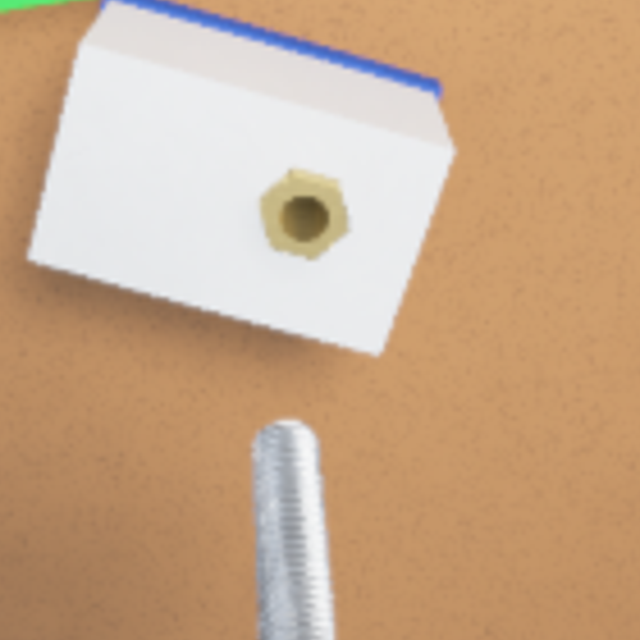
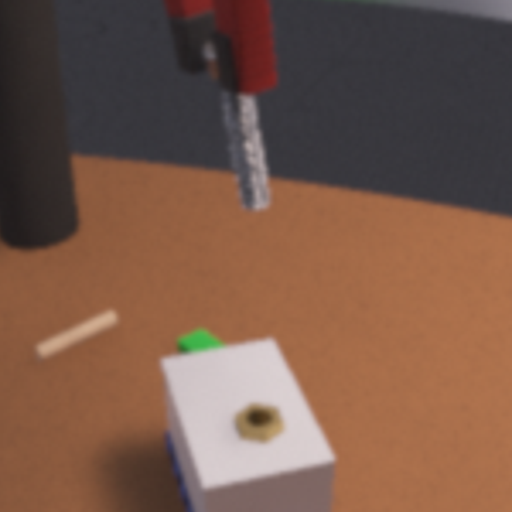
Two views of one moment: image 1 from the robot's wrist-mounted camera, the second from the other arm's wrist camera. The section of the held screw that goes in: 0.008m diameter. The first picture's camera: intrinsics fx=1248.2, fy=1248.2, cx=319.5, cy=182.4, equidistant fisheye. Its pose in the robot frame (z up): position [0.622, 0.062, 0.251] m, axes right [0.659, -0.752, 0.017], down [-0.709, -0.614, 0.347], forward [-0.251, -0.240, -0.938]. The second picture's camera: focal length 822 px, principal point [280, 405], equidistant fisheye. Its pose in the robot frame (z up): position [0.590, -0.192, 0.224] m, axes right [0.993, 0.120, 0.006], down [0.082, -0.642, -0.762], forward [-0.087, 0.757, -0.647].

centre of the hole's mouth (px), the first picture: [304, 218]
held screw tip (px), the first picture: [285, 442]
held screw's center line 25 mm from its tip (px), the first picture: [294, 600]
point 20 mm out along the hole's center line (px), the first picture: [304, 265]
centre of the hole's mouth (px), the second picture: [259, 417]
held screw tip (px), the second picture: [255, 202]
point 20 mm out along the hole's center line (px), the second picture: [258, 369]
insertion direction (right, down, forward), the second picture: [-0.01, 0.76, 0.65]
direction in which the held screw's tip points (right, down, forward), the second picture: [0.12, 0.66, 0.74]
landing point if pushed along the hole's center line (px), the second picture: [258, 411]
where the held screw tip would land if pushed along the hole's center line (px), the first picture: [289, 211]
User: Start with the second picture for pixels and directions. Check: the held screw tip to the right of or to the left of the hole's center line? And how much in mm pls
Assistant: left, 0.3 mm
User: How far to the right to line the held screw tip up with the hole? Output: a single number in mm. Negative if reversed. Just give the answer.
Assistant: 0.3
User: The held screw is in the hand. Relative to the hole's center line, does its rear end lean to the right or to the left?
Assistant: left
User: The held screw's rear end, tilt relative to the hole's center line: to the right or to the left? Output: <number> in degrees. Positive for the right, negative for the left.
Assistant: -7
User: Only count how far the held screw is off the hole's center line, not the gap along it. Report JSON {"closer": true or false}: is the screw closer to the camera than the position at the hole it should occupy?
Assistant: {"closer": false}
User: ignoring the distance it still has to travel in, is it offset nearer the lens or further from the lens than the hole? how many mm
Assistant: further from the lens, 3.0 mm
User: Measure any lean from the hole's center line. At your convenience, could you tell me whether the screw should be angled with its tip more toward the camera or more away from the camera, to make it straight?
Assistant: Toward
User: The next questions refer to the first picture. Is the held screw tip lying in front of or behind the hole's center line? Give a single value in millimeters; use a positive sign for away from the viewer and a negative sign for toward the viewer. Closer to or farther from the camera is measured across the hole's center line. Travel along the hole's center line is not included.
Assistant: -1.4
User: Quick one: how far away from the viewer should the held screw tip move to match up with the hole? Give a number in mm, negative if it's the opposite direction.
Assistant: 1.4
